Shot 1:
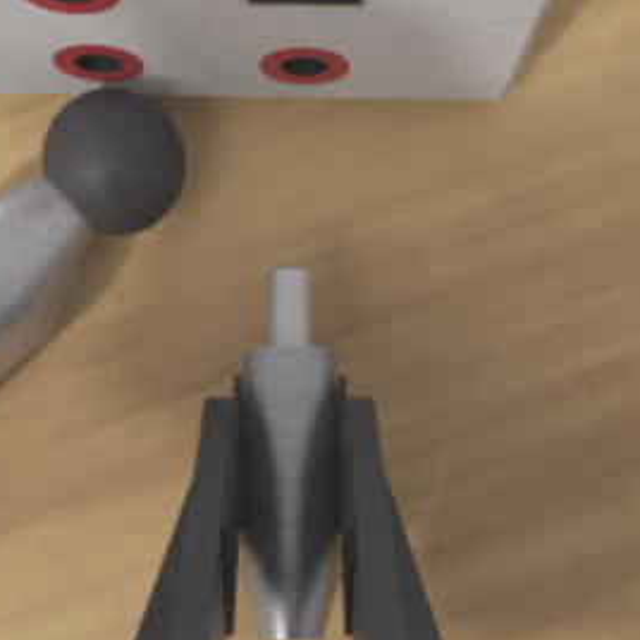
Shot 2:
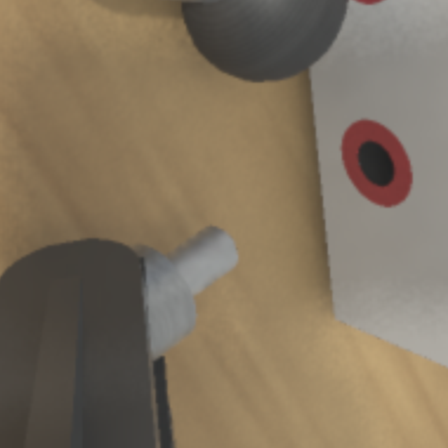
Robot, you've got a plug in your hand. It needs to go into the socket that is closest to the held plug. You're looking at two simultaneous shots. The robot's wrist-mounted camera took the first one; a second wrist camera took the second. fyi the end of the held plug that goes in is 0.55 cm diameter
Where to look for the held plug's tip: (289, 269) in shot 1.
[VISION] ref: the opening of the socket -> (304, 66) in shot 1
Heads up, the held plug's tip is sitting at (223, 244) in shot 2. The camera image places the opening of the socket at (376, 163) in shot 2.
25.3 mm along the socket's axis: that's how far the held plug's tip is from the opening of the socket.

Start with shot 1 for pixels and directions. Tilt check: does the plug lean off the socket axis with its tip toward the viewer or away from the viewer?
Away
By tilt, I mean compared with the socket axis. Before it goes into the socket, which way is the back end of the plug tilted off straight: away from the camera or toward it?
The back end is tilted 6° toward the camera.
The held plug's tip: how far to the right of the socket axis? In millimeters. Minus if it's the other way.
-1.4
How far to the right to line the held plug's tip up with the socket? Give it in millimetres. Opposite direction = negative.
1.4
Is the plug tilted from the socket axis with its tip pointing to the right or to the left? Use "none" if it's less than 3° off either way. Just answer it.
none
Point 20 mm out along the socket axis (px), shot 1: (301, 228)
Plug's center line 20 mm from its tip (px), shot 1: (290, 432)
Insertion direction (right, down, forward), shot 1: [0.02, -1.00, 0.05]
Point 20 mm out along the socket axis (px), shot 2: (255, 233)
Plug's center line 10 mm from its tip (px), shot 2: (162, 287)
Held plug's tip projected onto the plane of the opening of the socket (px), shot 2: (380, 154)
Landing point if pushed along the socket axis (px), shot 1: (293, 64)
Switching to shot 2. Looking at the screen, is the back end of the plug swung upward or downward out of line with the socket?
downward
